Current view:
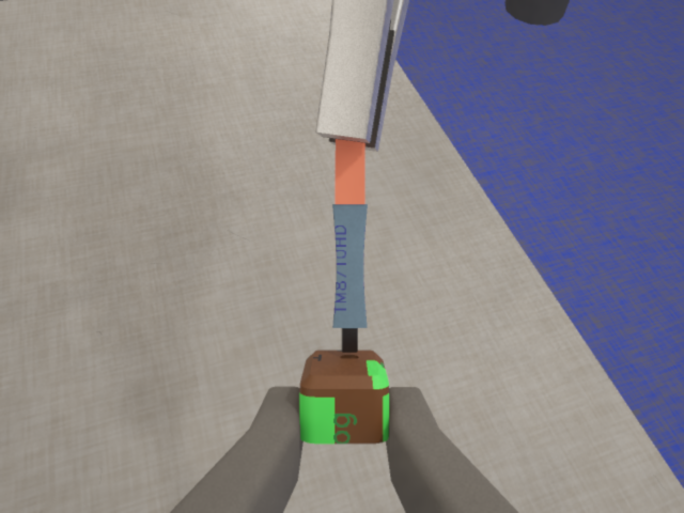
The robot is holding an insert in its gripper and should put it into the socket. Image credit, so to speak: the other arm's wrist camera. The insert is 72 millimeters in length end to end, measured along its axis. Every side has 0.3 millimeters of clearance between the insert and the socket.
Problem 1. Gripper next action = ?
It's lined up and straight, so slide it straight in.
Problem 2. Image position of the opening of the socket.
x=349, y=357
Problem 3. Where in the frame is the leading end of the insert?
x=349, y=351
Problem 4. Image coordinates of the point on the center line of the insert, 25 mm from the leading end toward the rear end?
x=349, y=260
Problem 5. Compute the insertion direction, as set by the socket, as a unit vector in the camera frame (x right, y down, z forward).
[0.00, 1.00, 0.08]
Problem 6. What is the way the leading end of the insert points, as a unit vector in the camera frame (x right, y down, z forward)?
[0.00, 1.00, 0.08]
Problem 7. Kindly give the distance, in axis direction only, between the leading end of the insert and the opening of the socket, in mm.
1.5
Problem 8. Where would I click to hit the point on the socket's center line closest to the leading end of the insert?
x=349, y=351
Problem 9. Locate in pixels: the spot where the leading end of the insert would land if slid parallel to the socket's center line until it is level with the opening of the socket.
x=349, y=356
